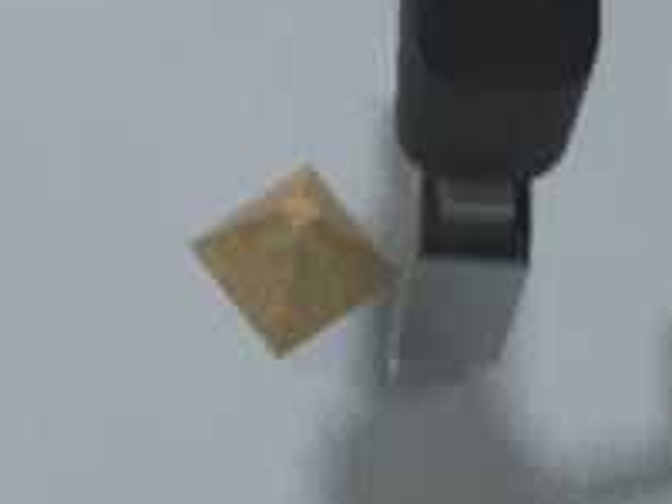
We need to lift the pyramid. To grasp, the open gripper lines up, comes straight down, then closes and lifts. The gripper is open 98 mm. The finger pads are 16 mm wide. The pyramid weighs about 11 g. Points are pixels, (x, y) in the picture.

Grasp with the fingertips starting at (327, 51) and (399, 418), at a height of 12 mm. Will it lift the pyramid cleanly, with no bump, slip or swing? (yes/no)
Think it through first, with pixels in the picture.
Way in: clear.
The fingers overlap it by 13 mm from their tips.
They meet a corner or a slope.
That's too steep for friction to hold.
Answer: no
